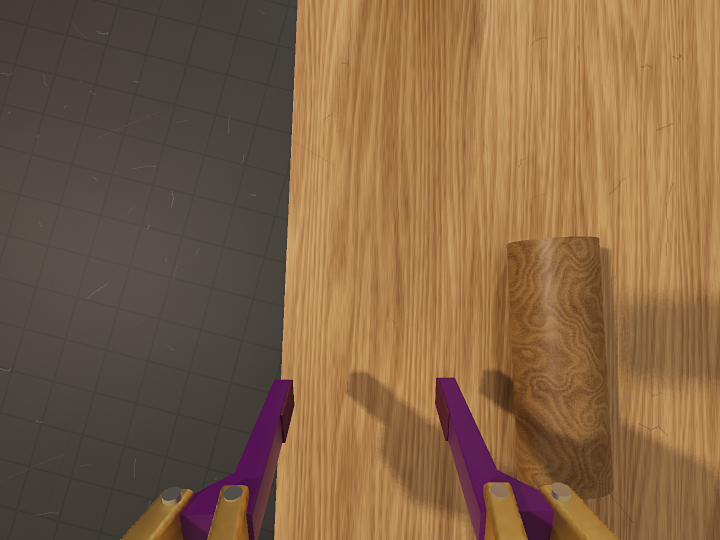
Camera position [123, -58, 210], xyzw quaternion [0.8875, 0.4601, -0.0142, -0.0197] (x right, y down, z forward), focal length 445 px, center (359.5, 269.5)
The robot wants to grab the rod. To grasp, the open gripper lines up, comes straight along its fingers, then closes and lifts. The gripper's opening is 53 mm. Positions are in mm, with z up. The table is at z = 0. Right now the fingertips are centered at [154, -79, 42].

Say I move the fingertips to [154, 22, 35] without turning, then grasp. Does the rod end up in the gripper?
No.
